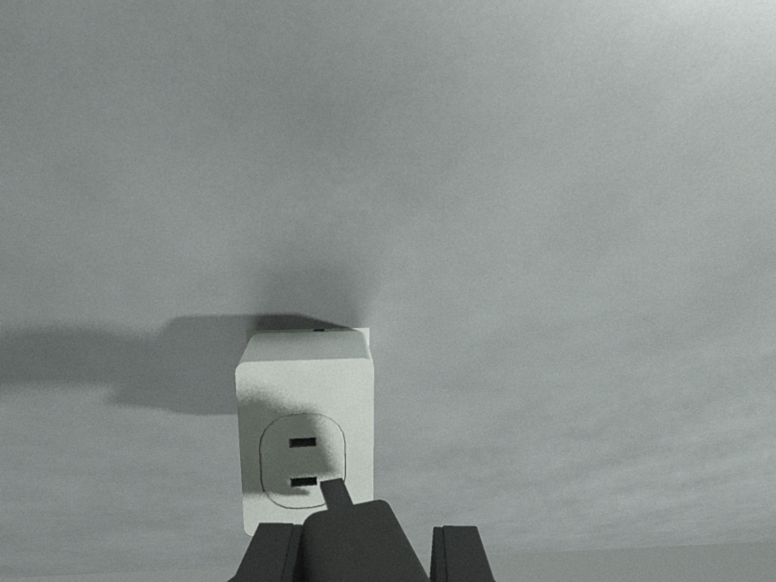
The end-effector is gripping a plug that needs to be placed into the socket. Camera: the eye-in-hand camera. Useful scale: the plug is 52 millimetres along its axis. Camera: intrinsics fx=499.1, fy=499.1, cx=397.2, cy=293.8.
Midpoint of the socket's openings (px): (303, 462)
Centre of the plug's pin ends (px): (330, 501)
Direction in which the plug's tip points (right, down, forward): [-0.33, -0.20, 0.92]
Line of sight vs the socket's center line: 30.7 degrees
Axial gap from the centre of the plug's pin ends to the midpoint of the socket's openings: 0.0098 m
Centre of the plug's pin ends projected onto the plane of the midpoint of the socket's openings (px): (330, 481)

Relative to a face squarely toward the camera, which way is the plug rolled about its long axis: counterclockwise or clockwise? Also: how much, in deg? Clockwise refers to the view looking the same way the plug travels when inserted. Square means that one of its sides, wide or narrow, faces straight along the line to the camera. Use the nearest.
Clockwise, 16.2 degrees

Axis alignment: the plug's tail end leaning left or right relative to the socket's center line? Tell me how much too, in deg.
Right, 11.2 degrees

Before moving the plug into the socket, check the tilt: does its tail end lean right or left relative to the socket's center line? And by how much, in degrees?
Right, 11.2 degrees

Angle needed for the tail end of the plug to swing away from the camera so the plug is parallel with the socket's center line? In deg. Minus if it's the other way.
0.9

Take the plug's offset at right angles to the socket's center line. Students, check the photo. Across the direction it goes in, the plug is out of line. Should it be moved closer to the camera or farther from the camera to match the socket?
Closer

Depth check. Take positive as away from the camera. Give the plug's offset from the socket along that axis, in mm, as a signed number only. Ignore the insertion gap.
+6.5

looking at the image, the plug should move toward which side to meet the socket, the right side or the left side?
the left side
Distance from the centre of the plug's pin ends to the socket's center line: 0.0104 m
